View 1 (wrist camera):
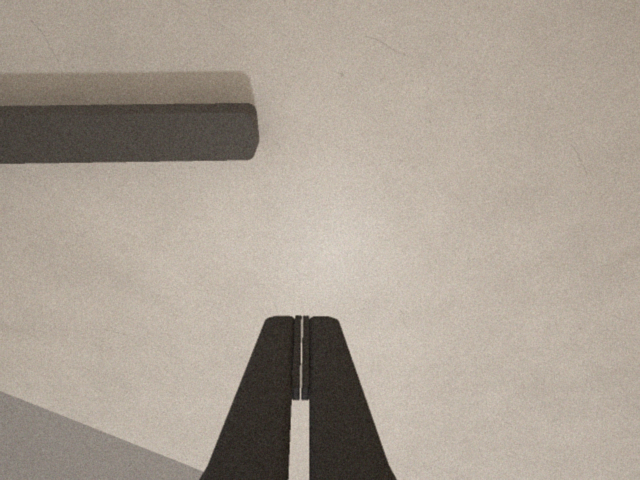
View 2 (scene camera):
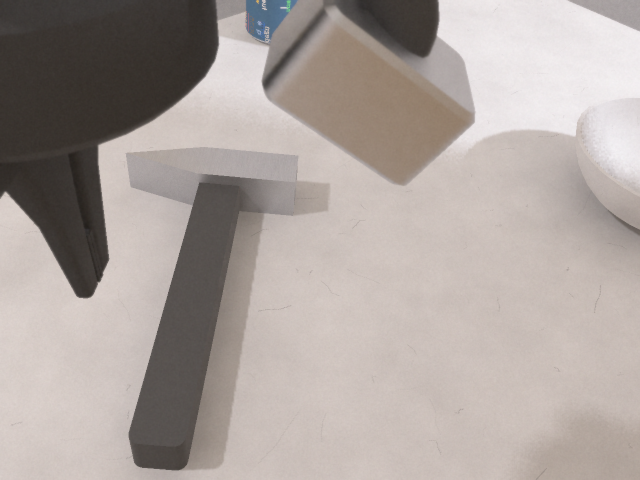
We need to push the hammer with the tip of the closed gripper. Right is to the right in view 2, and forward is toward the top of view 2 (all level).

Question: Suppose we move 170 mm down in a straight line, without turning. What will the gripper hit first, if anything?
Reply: The table
